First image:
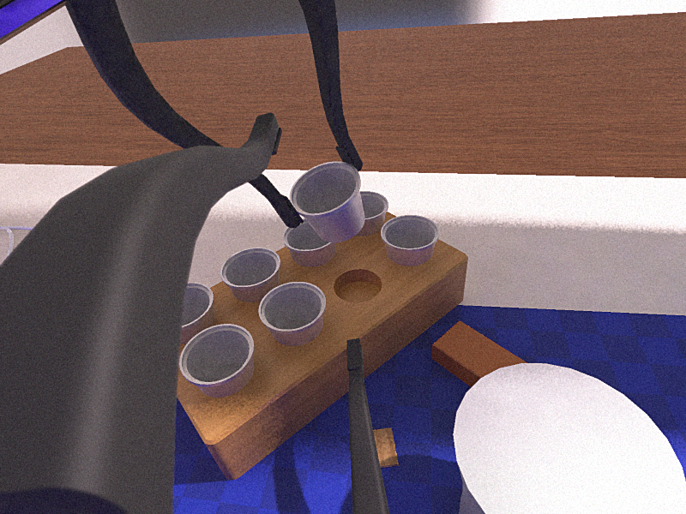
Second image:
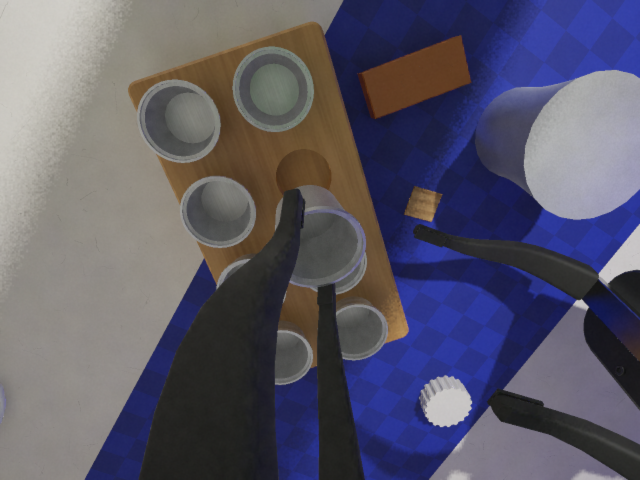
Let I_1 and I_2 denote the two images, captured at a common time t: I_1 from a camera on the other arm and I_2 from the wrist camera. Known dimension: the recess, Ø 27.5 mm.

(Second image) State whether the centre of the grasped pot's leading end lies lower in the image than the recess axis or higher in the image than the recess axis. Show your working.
Leading end at (307, 213), recess at (303, 177)
Gap along the axis ≈ 45.0 mm
Pushed straight in, it lands at (302, 188)
Its miss has a component of 10.8 px toward the bottom of the picture
Scale that way ≈ 1.99 px/mm
Offset = 10.8 / 1.99 = 5.4 mm
Final answer: lower
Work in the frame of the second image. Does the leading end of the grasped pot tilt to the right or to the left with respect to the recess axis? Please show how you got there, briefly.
Leading end at (307, 213)
20 mm back along its center line: (316, 242)
If it were straight, that would be at (310, 229)
The difference has a component of 5.7 px to the right
At about 2.78 px/mm, that's 5.7 / 2.78 = 2.1 mm
Its back end leans asin(2.1 / 20) = 6° that way, so its leading end points to the left
Final answer: left
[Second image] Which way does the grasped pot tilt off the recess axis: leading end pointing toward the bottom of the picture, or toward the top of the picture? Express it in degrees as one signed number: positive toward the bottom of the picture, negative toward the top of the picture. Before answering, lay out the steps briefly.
Leading end at (307, 213)
20 mm back along its center line: (316, 242)
If it were straight, that would be at (310, 229)
The difference has a component of 14.2 px toward the bottom of the picture
At about 2.63 px/mm, that's 14.2 / 2.63 = 5.4 mm
Its back end leans asin(5.4 / 20) = 16° that way, so its leading end points toward the top of the picture
Final answer: -16
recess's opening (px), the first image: (357, 285)
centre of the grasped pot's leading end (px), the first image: (340, 222)
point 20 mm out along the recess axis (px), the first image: (355, 258)
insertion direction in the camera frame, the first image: [0.10, 0.76, 0.64]
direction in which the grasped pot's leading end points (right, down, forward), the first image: [0.31, 0.59, 0.75]
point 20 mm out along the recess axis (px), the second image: (306, 186)
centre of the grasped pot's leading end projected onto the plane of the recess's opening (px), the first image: (348, 287)
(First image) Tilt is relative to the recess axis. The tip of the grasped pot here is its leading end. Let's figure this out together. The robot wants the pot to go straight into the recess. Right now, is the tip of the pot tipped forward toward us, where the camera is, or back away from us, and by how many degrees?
Back away from us, 11 degrees.
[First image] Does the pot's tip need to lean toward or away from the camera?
It needs to lean toward the camera.
